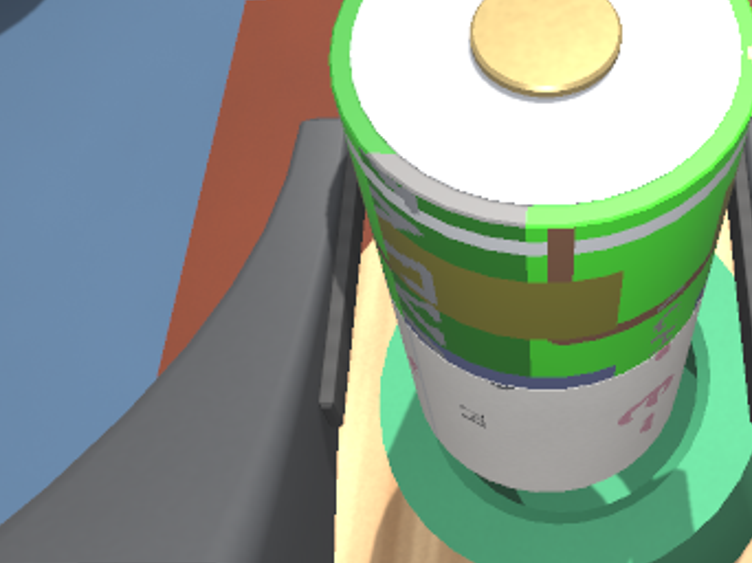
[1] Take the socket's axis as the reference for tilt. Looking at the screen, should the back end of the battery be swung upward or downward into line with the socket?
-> downward
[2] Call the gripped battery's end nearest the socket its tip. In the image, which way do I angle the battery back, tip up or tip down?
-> Tip up
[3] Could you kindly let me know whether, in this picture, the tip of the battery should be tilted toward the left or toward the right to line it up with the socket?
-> The tip should be tilted toward the right.
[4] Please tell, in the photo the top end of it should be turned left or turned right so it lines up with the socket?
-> left
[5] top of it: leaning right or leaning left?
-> right
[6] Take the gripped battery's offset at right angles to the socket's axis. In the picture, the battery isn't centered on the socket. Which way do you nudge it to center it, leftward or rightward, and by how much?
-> Rightward, 1.2 mm
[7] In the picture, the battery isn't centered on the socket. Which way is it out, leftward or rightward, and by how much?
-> Leftward, 1.2 mm
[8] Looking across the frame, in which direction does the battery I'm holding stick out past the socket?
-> To the left.
